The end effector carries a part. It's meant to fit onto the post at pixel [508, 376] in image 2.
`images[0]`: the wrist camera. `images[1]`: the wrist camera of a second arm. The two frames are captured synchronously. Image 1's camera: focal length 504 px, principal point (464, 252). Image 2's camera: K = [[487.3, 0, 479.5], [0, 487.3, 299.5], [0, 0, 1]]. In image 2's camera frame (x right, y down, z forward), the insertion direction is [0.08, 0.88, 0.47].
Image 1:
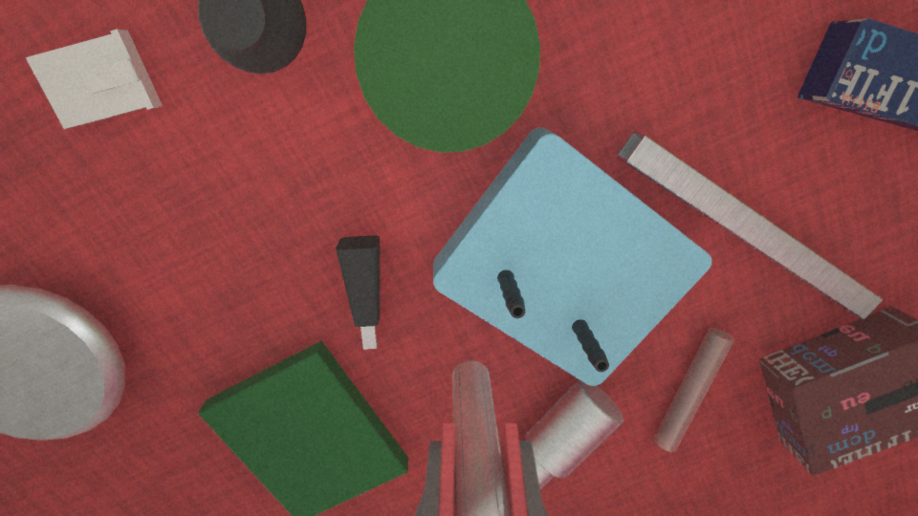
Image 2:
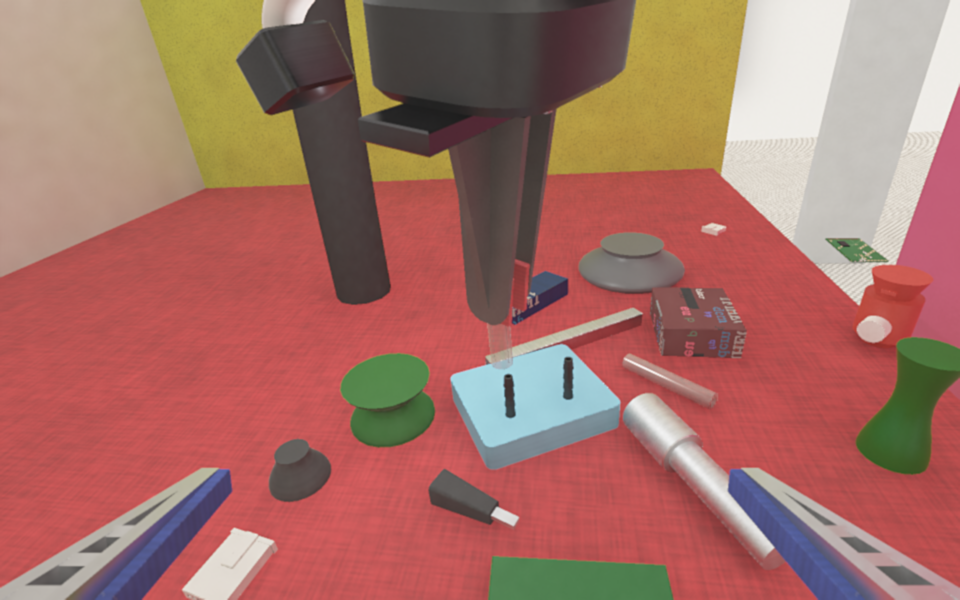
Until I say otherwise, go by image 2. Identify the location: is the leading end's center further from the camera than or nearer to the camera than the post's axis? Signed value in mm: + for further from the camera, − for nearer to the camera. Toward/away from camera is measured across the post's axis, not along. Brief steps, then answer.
Image 2: leading end at (502, 363), post at (508, 376)
Image 1: leading end at (470, 375), post at (517, 311)
Let g be the gap along the axis, d the offset away from image 2's camera, and s the offset to the right in image 2
s ≈ -2.3 mm
In image 2 it looks 5.7 mm out along the axis: 0.8 g + 0.61 d = 5.7
In image 1 it looks -16.6 mm across the axis (right is positive): 0.97 d + 0.24 s = -16.6
Solving: g = 19.7 mm, d = -16.5 mm
Final answer: -16.5
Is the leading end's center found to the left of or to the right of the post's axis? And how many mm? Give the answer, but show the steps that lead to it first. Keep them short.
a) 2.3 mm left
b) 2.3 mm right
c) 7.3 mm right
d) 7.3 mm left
Leading end at (502, 363), post at (508, 376)
Gap along the axis ≈ 19.8 mm
Pushed straight on, it lands at (504, 398)
Its miss has a component of 4.9 px to the left
Scale that way ≈ 2.13 px/mm
Offset = 4.9 / 2.13 = 2.3 mm
Final answer: a
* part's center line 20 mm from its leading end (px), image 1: (475, 430)
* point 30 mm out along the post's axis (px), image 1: (539, 372)
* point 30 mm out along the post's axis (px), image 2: (504, 323)
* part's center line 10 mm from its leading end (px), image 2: (500, 344)
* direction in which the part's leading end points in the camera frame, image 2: [0.10, 0.87, 0.49]
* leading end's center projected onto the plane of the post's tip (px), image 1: (465, 335)
